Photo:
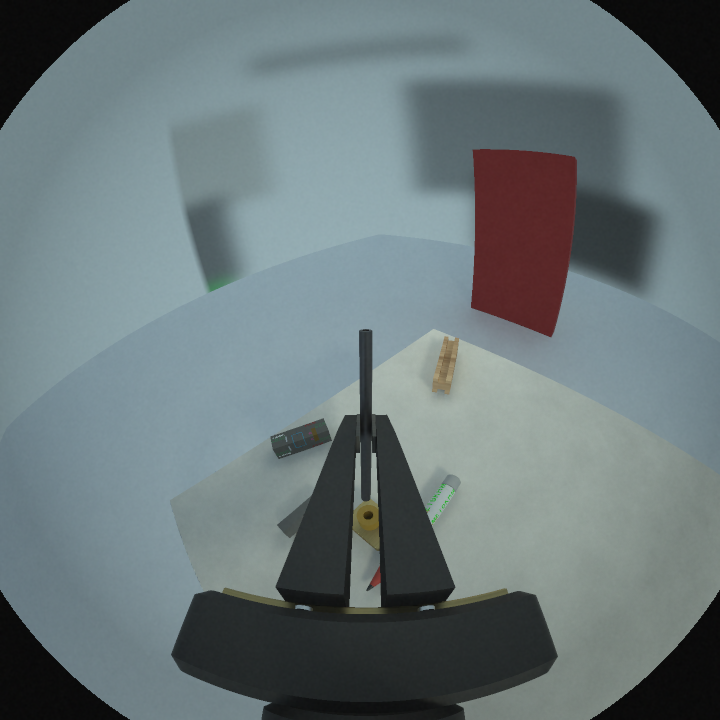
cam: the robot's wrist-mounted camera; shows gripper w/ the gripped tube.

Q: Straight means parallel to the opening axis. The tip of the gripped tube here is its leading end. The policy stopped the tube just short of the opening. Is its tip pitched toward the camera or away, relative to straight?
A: Its tip is pitched toward the camera.
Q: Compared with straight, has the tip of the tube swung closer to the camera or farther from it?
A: closer
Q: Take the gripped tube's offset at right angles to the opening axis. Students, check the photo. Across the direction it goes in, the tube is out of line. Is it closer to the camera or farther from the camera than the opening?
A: Farther
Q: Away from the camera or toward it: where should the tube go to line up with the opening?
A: Toward it
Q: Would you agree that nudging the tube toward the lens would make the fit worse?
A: No
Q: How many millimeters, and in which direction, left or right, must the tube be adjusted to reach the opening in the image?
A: 2 mm, left
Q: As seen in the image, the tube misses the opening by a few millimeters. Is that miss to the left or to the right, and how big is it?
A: To the right, 2 mm
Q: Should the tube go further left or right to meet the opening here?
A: left
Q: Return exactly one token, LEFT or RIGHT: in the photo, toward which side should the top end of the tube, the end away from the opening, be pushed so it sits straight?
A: LEFT
